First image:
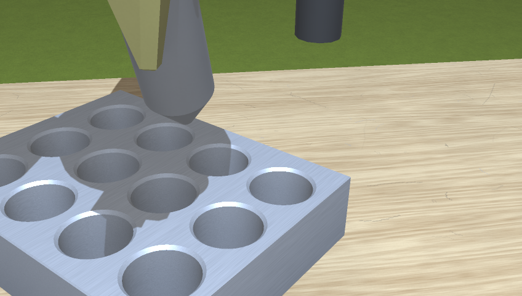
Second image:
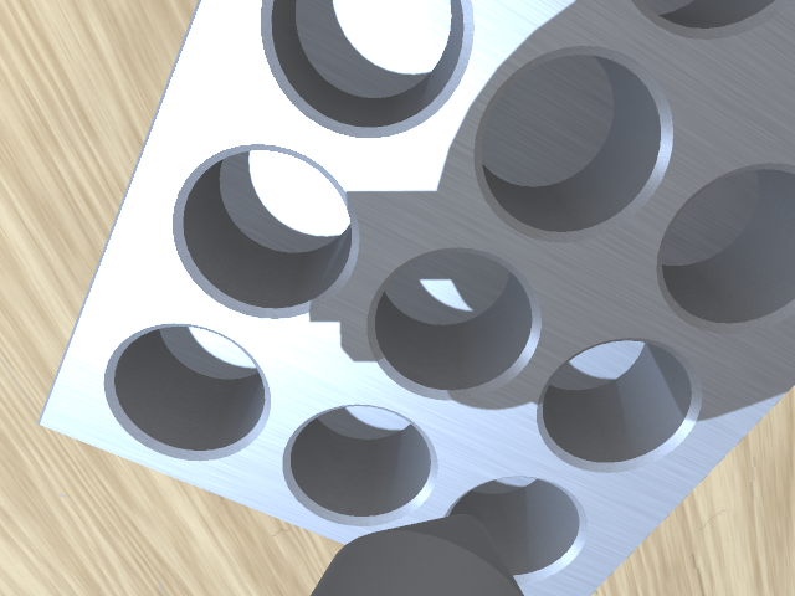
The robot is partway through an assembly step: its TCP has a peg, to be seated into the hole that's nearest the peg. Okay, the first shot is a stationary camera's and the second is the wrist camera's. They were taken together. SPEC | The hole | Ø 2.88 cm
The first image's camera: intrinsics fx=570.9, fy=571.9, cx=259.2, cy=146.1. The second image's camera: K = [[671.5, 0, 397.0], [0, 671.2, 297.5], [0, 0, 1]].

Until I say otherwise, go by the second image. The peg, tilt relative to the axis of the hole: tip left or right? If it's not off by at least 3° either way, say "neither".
Right

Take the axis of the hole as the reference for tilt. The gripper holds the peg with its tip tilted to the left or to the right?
The tip is tilted to the right.

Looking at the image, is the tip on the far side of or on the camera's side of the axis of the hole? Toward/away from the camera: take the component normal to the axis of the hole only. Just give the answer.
Far side

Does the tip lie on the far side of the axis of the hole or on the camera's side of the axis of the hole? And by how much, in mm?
Far side, 11.7 mm

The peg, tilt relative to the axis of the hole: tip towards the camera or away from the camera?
Away
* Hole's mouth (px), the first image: (163, 192)
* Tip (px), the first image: (186, 119)
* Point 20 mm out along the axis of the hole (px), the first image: (160, 152)
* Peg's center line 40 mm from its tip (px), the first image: (166, 41)
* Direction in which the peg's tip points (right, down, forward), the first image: [0.07, 0.65, 0.76]
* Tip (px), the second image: (467, 530)
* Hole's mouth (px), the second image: (453, 328)
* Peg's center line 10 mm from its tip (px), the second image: (445, 583)
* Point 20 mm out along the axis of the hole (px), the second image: (463, 391)
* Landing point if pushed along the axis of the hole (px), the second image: (449, 383)
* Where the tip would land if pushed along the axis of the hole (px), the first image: (189, 195)
